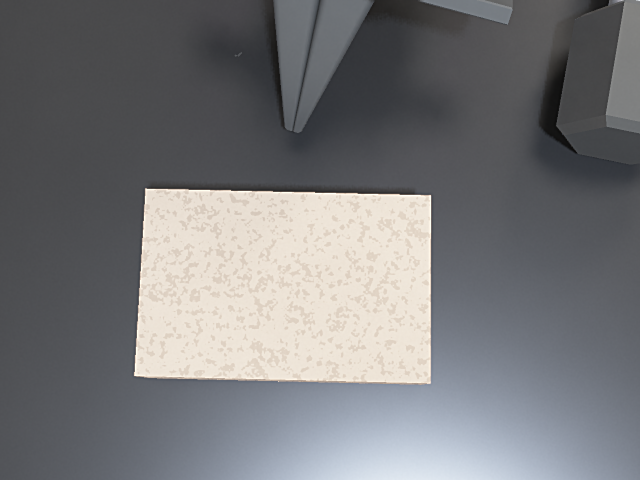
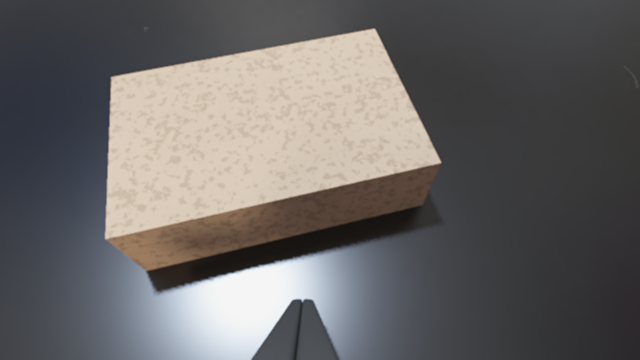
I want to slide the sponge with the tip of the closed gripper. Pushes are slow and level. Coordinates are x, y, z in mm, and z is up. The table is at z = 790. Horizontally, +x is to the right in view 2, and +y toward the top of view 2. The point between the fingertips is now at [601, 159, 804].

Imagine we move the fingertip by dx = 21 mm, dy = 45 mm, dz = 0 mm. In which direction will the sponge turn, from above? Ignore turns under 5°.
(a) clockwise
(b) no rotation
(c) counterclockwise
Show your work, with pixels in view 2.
The push goes from [302, 303] to [366, 172].
In view 2, it goes mostly up.
The center of mass is at [268, 141].
The push's line passes right of the center of mass.
Pushing up, right of the center of mass, turns it counterclockwise.
Answer: c

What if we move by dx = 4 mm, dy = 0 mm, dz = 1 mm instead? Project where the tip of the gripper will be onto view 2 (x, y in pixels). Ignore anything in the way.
[317, 302]
